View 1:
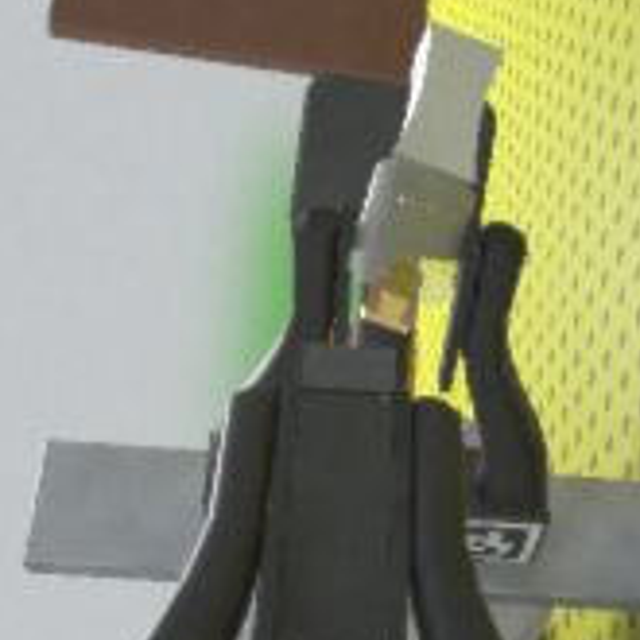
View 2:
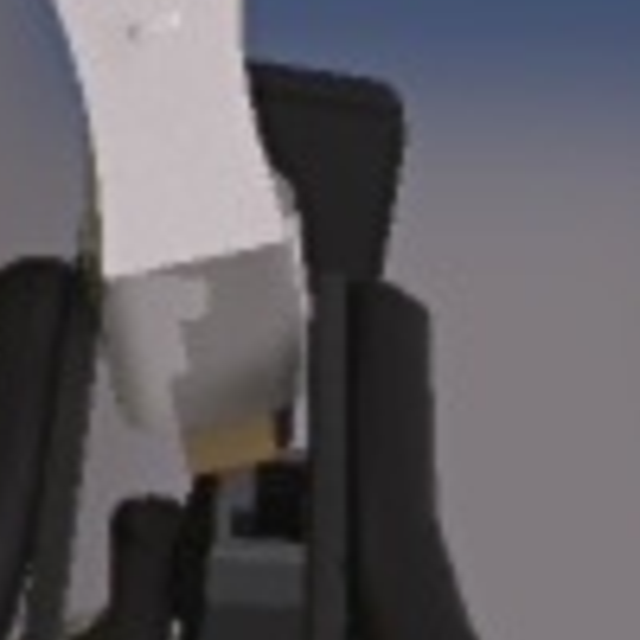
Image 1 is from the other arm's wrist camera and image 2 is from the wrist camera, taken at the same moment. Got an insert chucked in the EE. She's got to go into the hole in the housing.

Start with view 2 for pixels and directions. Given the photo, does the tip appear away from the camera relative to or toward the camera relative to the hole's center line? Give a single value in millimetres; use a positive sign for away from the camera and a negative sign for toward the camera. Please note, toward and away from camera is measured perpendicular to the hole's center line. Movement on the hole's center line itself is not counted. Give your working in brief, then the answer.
View 2: tip at (224, 434), hole at (279, 500)
View 1: tip at (391, 311), hole at (348, 373)
Let g be the gap along the axis, d the offset away from view 2's camera, and s the offset to the right in view 2
s ≈ -3.9 mm
In view 2 it looks 3.5 mm out along the axis: 0.52 g + 0.85 d + 0.02 s = 3.5
In view 1 it looks 6.9 mm out along the axis: 0.74 g + 0.67 d - 0.03 s = 6.9
Solving: g = 12.0 mm, d = -3.1 mm
So: -3.1
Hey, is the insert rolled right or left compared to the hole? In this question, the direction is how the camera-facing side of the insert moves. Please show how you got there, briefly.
Across its tip, its midline runs from (181, 443) to (268, 424)
Matched to the hole, that would run from (180, 435) to (268, 433)
So it's rolled about 14° right
So: Right
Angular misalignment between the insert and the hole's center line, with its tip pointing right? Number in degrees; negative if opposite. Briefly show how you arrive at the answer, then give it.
Tip at (224, 434)
30 mm back along its center line: (158, 64)
If it were straight, that would be at (255, 104)
The difference has a component of 101.6 px left
At about 20.24 px/mm, that's 101.6 / 20.24 = 5.0 mm
Its tail end leans asin(5.0 / 30) = 10° that way, so its tip points right
So: 10
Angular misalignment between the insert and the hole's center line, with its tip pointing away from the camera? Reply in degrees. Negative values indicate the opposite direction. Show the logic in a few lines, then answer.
Tip at (224, 434)
30 mm back along its center line: (158, 64)
If it were straight, that would be at (255, 104)
The difference has a component of 35.4 px away from the camera
At about 15.17 px/mm, that's 35.4 / 15.17 = 2.3 mm
Its tail end leans asin(2.3 / 30) = 4° that way, so its tip points toward the camera
So: -4
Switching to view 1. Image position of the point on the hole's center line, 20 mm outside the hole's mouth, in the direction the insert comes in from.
(358, 237)
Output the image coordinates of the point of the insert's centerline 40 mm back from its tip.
(456, 68)
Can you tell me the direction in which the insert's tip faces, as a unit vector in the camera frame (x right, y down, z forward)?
[-0.20, 0.81, -0.55]
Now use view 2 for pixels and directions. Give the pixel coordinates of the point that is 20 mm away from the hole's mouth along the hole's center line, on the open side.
(303, 323)
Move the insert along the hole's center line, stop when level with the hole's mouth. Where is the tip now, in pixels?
(215, 532)
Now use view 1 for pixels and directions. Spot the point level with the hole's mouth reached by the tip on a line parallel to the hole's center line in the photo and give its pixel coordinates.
(387, 395)
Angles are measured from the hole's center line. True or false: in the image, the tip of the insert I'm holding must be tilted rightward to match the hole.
True
